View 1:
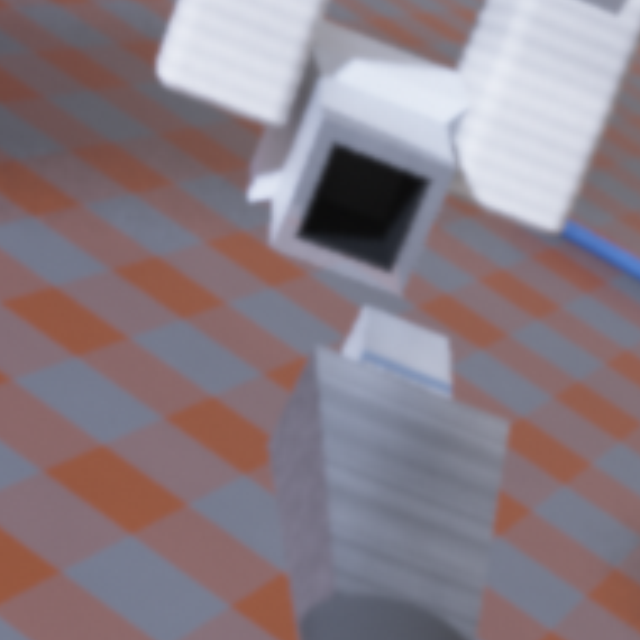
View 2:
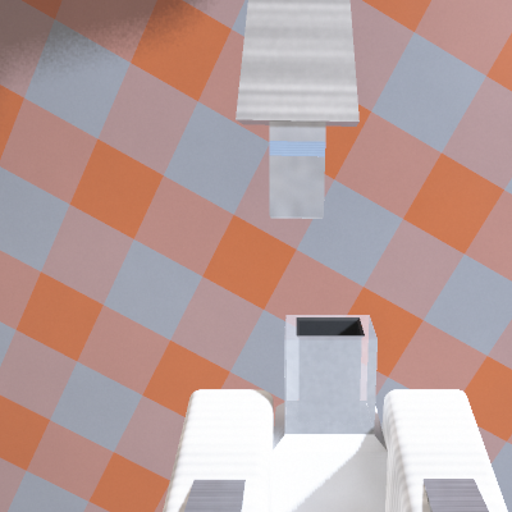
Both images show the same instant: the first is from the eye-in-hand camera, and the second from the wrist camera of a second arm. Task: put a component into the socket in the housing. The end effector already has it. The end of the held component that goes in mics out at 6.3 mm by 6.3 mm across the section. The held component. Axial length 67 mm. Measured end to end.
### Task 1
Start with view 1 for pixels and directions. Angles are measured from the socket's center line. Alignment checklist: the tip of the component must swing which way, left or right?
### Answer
left

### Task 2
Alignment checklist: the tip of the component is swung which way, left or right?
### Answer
right

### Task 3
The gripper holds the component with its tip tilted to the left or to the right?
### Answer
The tip is tilted to the right.

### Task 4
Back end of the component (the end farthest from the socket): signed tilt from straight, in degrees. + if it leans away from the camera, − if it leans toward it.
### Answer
4°

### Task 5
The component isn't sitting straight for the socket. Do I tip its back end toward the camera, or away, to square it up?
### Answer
Toward

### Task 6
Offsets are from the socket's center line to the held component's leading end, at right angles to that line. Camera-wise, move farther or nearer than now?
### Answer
Nearer

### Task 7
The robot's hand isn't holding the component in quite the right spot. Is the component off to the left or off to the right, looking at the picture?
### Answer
It's off to the right.

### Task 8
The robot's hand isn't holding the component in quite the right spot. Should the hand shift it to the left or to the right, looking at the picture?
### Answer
It should shift it to the left.
